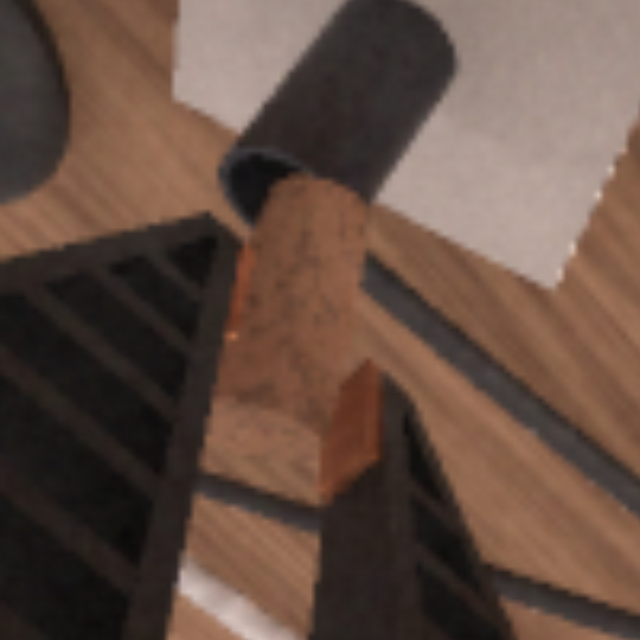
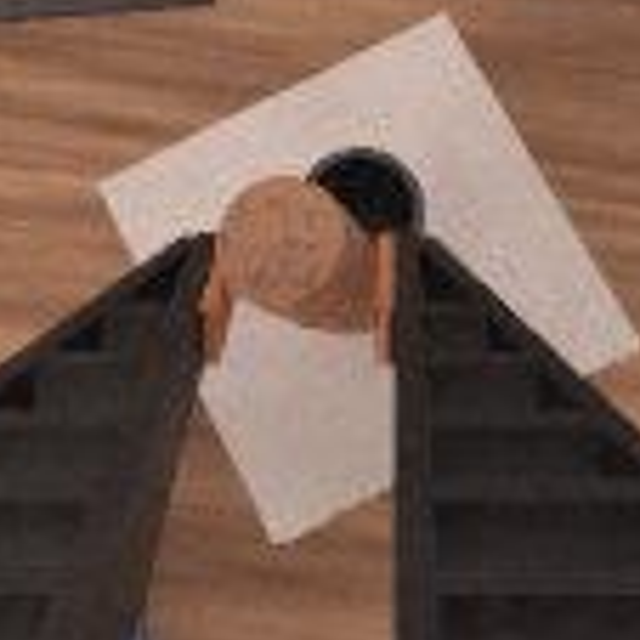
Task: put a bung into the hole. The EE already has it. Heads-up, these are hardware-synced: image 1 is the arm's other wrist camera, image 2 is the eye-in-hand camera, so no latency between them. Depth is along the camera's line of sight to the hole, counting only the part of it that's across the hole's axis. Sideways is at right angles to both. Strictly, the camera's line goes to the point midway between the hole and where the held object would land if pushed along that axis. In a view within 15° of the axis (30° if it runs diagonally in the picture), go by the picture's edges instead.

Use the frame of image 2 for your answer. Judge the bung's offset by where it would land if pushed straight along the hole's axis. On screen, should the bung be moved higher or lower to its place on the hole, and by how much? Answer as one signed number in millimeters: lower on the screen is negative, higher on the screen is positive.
+13 mm
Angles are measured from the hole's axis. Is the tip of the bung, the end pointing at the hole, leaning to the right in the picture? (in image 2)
Yes
